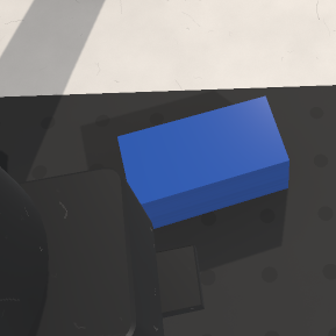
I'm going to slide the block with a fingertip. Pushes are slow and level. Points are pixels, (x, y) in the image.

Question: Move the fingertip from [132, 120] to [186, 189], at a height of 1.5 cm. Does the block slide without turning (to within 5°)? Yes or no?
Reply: No
